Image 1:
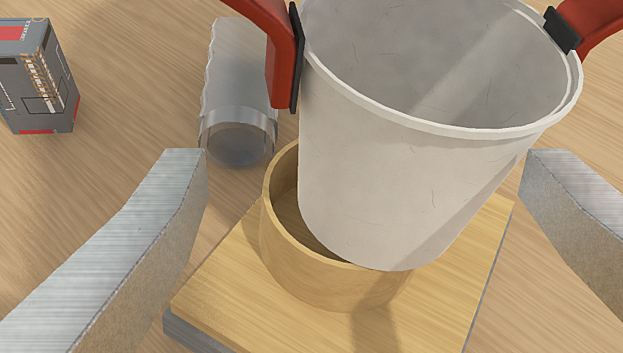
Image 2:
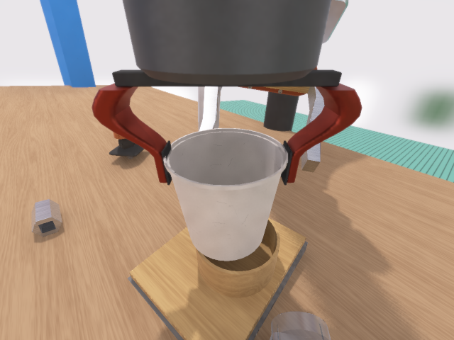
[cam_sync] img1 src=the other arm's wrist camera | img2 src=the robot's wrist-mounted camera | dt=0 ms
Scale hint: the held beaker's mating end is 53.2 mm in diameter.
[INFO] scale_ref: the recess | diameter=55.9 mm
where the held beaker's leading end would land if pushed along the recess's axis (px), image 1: [377, 202]
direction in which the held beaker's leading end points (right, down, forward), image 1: [-0.12, 0.66, 0.74]
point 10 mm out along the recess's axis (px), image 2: [237, 223]
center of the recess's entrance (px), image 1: [352, 192]
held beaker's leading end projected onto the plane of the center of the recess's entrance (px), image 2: [226, 228]
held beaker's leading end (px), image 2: [226, 227]

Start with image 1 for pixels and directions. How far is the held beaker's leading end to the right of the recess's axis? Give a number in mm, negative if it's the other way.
+8.7

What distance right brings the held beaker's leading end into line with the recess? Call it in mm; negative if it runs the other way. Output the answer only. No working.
-8.7

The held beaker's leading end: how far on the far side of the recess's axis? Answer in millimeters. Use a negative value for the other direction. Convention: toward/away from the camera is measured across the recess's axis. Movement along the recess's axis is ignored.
-0.9

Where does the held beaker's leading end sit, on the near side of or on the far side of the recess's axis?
near side
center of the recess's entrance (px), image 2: [237, 233]
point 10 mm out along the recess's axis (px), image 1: [358, 172]
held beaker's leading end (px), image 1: [377, 200]
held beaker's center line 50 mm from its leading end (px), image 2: [226, 169]
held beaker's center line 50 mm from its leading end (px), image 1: [422, 77]
